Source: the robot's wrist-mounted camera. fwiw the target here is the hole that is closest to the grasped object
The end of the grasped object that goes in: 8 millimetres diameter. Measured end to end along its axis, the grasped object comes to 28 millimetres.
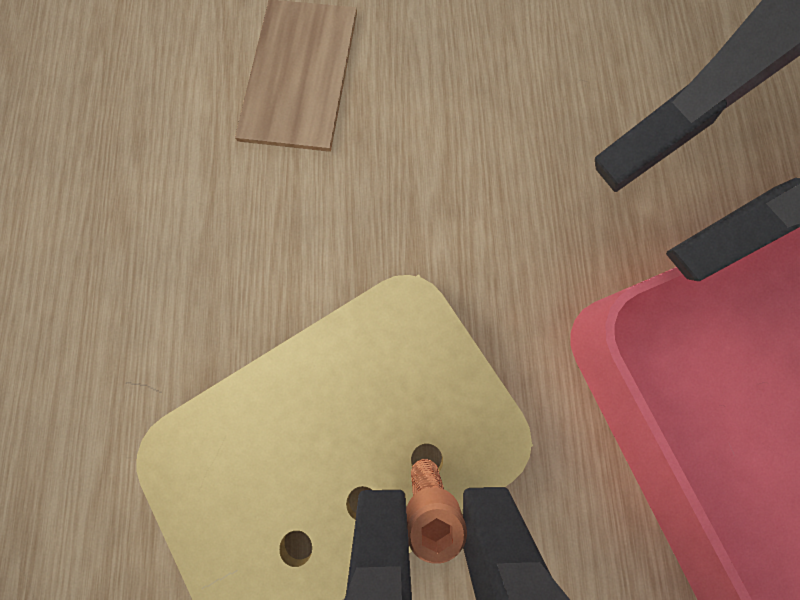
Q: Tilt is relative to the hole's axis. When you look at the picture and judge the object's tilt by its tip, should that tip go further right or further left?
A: The tip should go further right.

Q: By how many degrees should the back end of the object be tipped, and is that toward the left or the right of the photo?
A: 3°, toward the left.

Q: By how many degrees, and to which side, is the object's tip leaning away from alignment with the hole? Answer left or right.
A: 3 degrees, left

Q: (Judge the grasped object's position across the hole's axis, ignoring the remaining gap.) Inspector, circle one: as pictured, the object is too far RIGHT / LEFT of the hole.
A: Left

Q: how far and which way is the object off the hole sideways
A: 1.0 mm left

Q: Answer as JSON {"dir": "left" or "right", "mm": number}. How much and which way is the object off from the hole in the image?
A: {"dir": "left", "mm": 1.0}

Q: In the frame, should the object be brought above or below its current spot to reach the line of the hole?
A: Above

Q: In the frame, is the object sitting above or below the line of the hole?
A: Below

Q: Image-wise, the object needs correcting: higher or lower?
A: Higher

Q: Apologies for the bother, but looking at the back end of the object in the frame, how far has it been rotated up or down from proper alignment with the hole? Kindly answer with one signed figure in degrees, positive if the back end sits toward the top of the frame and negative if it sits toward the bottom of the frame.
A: -11°

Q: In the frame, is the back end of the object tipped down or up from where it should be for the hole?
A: down

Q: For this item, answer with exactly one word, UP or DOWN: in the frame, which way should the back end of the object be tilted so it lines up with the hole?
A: UP
